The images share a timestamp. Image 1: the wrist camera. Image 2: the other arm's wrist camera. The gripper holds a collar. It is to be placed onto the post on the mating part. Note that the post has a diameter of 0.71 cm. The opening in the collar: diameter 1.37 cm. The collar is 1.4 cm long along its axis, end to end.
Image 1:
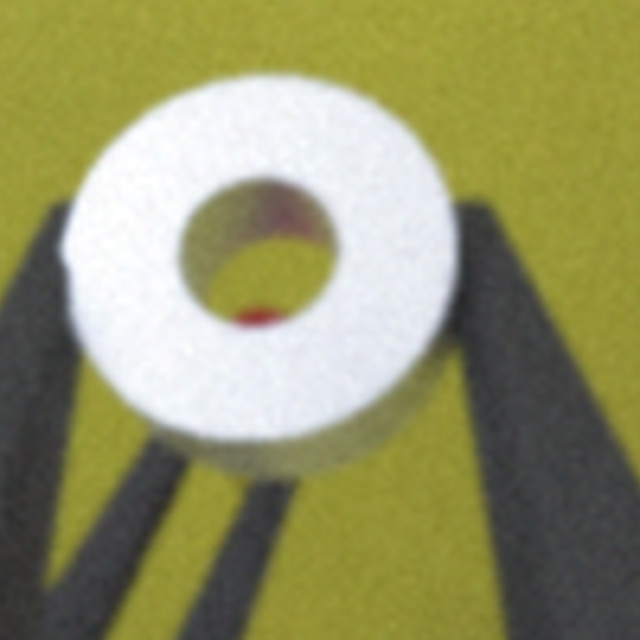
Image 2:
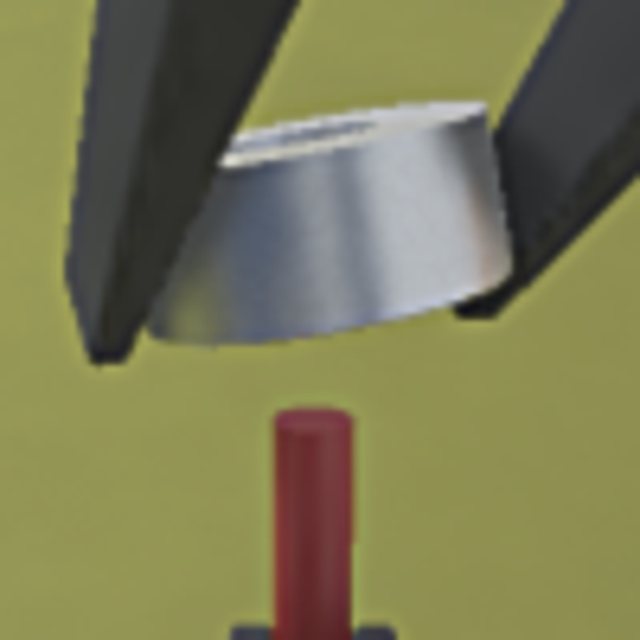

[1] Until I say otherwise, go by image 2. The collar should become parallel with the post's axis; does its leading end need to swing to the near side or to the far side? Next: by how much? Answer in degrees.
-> 3° to the far side
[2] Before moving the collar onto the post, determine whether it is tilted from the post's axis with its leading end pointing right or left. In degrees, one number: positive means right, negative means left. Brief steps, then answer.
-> Leading end at (327, 296)
10 mm back along its center line: (306, 181)
If it were straight, that would be at (328, 180)
The difference has a component of 21.3 px left
At about 11.94 px/mm, that's 21.3 / 11.94 = 1.8 mm
Its rear end leans asin(1.8 / 10) = 10° that way, so its leading end points right
So: +10
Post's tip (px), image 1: (260, 343)
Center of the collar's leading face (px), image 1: (280, 308)
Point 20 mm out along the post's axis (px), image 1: (258, 295)
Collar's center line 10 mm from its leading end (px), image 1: (264, 267)
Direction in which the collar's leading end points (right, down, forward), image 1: [0.15, 0.50, 0.85]
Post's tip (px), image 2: (313, 418)
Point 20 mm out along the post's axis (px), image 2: (313, 188)
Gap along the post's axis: 10.3 mm
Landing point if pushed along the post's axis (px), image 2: (327, 412)
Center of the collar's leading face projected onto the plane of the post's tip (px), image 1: (280, 331)
